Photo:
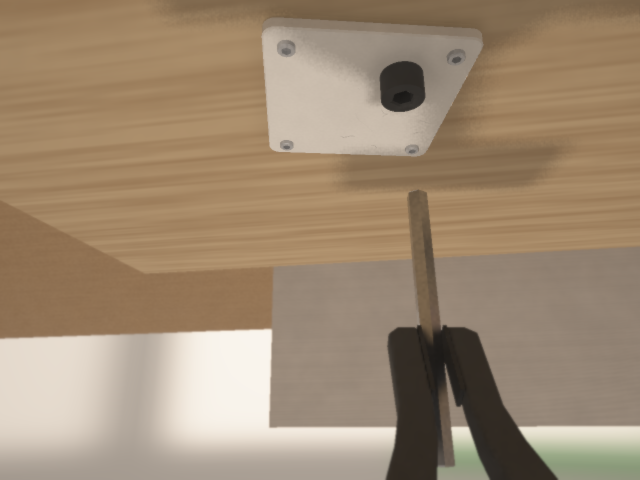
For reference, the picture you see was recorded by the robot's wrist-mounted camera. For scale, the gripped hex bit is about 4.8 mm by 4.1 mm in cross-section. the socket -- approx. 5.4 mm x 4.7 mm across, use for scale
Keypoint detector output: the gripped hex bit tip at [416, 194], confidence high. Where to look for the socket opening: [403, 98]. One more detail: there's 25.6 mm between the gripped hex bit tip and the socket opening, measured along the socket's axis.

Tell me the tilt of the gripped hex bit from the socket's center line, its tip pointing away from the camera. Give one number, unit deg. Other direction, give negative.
6

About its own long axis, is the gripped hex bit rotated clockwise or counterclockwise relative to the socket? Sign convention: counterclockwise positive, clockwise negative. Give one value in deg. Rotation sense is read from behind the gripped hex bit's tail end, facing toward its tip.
5

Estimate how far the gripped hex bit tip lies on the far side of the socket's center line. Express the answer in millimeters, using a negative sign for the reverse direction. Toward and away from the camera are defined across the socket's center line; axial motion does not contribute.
0.4

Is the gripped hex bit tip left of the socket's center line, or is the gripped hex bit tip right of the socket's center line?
right

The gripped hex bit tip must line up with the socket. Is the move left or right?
left

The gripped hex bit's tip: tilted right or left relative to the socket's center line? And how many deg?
1 deg left

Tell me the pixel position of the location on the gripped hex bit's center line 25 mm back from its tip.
[426, 298]

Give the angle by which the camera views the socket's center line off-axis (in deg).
54

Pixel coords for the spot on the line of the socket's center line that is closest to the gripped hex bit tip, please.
[409, 194]

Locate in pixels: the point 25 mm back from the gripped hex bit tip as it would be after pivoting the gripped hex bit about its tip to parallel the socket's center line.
[425, 302]

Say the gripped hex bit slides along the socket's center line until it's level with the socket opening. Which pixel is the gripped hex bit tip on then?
[409, 99]
